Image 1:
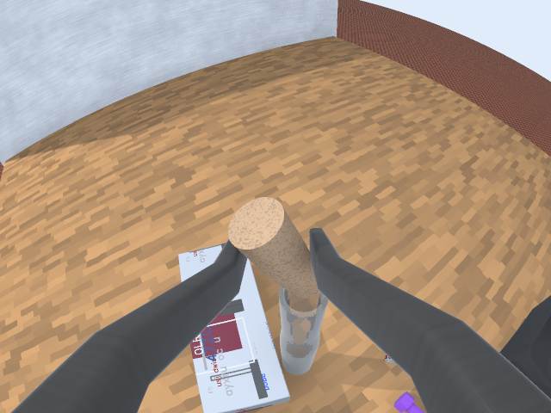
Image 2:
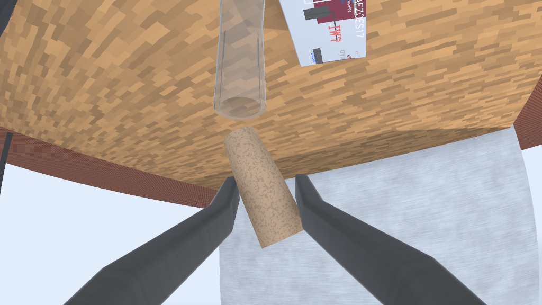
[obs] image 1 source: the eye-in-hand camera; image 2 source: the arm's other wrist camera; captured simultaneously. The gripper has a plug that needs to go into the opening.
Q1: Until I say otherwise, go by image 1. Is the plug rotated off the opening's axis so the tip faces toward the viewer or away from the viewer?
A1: Away

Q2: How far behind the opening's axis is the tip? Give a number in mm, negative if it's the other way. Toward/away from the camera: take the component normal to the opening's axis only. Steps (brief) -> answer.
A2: Image 1: tip at (305, 282), opening at (304, 293)
Image 2: tip at (239, 136), opening at (240, 107)
Let g be the gap along the axis, d the offset away from image 1's camera, and s the offset to the right in image 1
s ≈ 0.2 mm
In image 1 it looks 4.4 mm out along the axis: 0.41 g + 0.91 d = 4.4
In image 2 it looks 11.3 mm out along the axis: 0.87 g + 0.49 d - 0.01 s = 11.3
Solving: g = 13.8 mm, d = -1.4 mm
So: -1.4

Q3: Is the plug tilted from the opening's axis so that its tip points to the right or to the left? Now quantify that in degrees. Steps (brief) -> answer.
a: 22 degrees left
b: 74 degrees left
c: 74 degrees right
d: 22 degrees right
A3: Tip at (305, 282)
30 mm back along its center line: (274, 245)
If it were straight, that would be at (309, 240)
The difference has a component of 34.7 px to the left
At about 3.16 px/mm, that's 34.7 / 3.16 = 11.0 mm
Its rear end leans asin(11.0 / 30) = 22° that way, so its tip points to the right
So: d
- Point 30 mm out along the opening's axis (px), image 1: (307, 258)
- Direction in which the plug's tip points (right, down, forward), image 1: [0.41, 0.59, 0.69]
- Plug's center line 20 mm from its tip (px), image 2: (259, 181)
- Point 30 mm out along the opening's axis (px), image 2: (240, 176)
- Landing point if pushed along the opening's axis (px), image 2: (239, 106)
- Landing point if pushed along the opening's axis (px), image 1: (304, 296)
